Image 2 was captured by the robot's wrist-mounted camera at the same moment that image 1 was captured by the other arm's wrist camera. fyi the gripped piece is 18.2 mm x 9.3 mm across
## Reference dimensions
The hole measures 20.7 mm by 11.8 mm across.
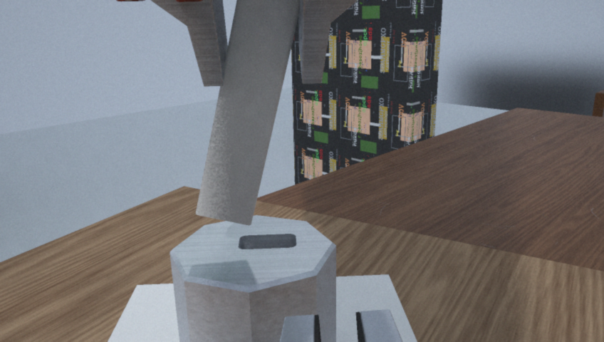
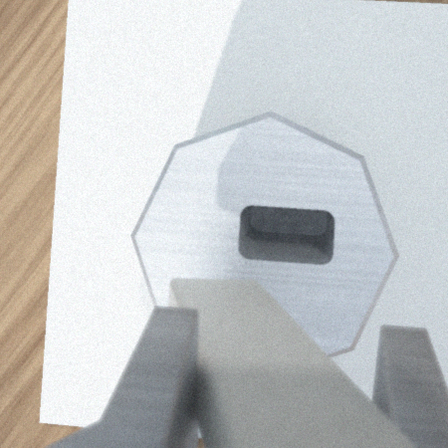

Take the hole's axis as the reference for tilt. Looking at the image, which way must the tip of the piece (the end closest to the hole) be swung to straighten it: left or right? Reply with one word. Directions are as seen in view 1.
right
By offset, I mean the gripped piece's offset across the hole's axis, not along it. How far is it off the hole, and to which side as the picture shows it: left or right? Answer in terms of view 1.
14.2 mm to the left
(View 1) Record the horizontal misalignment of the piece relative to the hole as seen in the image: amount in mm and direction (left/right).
14.2 mm left
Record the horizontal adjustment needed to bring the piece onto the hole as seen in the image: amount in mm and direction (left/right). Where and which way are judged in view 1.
14.2 mm right
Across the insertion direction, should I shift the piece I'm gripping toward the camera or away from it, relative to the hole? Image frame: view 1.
I should shift it away from the camera.
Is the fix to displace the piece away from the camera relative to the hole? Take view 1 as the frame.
Yes
